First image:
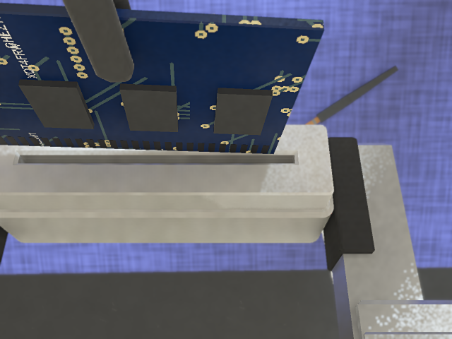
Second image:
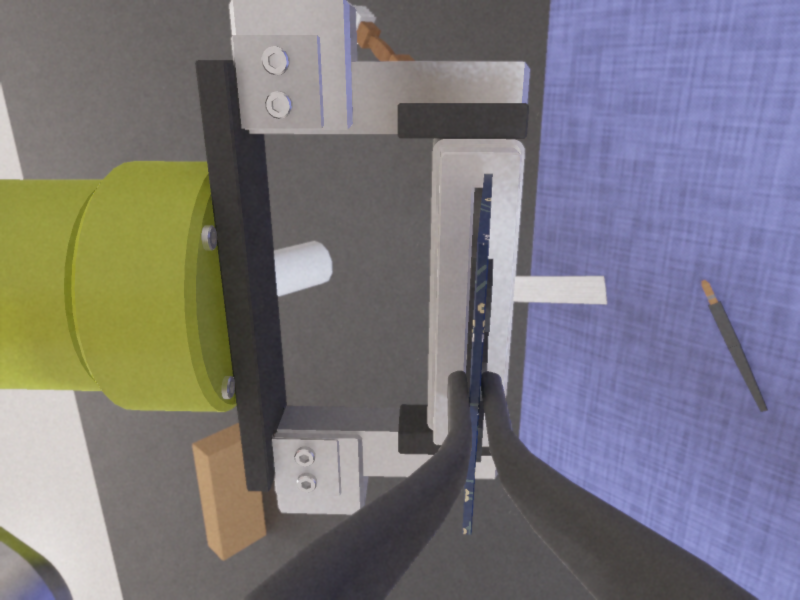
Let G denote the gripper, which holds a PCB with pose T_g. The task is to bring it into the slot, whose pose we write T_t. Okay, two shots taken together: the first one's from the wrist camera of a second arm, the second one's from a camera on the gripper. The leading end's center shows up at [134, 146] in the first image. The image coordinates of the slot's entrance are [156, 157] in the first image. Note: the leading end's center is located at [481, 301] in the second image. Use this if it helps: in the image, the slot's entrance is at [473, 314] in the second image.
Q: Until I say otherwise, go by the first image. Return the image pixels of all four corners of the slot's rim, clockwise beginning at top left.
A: [20, 153], [292, 153], [293, 161], [18, 161]

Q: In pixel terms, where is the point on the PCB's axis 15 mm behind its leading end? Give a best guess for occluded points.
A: [124, 105]

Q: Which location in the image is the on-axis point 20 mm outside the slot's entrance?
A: [138, 94]

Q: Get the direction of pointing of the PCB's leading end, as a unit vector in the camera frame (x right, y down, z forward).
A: [-0.07, 0.38, 0.92]

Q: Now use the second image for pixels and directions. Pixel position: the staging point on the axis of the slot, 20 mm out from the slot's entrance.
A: [479, 358]

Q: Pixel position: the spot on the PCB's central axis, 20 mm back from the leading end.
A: [477, 351]

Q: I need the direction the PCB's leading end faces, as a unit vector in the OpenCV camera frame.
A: [0.15, -0.44, 0.89]

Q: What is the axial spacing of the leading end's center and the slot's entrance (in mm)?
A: 2

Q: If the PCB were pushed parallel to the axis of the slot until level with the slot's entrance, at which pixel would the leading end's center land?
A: [480, 297]

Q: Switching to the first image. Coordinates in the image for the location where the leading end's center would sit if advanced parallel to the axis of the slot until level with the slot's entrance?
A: [136, 151]

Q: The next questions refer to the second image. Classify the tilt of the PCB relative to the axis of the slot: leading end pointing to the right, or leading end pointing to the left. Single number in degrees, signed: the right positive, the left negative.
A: 6

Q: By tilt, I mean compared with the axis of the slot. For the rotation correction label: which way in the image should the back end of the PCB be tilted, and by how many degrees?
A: Right, 6°

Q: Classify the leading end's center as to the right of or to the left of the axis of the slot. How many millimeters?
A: 2 mm right

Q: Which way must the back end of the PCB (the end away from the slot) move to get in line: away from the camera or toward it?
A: Toward it

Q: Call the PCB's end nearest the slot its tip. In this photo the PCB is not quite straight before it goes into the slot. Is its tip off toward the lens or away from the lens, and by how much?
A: Toward the lens, 3°

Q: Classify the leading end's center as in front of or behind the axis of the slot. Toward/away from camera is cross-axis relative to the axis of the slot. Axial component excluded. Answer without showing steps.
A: In front

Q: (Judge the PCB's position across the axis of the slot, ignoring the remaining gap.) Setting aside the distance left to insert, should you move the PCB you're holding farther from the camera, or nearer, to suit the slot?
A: Farther

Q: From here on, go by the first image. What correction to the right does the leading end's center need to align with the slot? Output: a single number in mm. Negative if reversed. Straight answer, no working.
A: 3

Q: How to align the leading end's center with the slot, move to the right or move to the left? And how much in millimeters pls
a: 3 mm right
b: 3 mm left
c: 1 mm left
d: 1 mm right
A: a

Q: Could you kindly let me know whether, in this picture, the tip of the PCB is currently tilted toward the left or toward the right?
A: The tip is tilted toward the left.

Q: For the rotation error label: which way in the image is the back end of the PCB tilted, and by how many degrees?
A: Right, 2°
